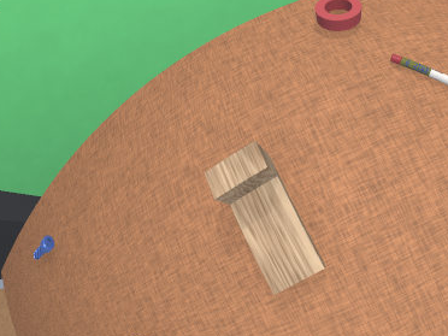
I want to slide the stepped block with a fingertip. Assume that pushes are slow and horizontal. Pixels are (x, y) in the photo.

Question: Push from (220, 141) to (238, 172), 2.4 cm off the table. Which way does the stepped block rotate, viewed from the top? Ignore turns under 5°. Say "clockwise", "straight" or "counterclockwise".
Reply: straight
